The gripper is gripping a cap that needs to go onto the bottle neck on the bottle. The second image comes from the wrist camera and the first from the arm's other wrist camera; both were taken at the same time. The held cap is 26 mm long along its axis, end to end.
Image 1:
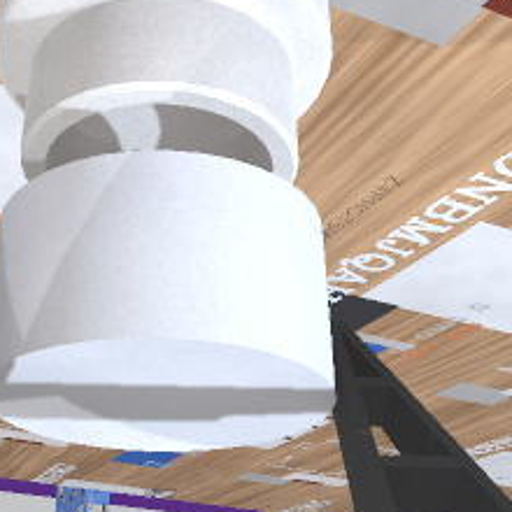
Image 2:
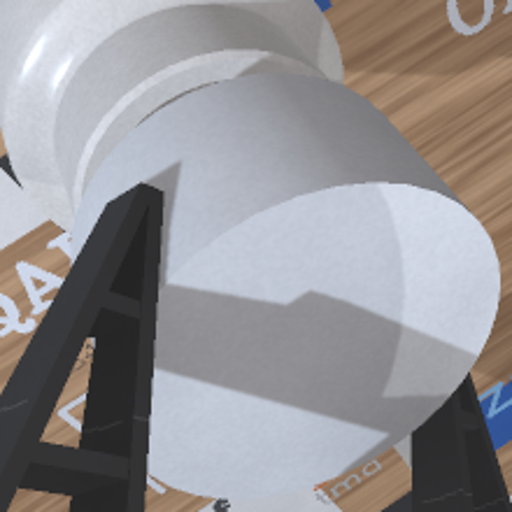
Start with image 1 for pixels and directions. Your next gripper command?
It's lined up and straight, so guide it straight on.
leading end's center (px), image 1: [159, 239]
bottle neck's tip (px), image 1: [158, 173]
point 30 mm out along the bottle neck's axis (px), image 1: [153, 349]
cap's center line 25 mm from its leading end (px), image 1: [157, 395]
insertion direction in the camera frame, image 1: [0.03, -0.89, 0.46]
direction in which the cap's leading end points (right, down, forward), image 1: [0.03, -0.89, 0.46]
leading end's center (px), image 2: [252, 230]
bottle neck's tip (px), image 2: [227, 187]
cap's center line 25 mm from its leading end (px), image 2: [319, 348]
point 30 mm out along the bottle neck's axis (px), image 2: [300, 315]
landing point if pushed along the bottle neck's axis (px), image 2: [226, 184]
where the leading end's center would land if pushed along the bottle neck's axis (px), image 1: [161, 174]
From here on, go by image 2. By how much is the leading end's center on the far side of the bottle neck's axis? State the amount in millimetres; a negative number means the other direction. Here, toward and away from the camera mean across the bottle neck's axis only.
-0.5
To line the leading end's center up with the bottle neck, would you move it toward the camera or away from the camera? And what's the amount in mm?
away, 0.5 mm
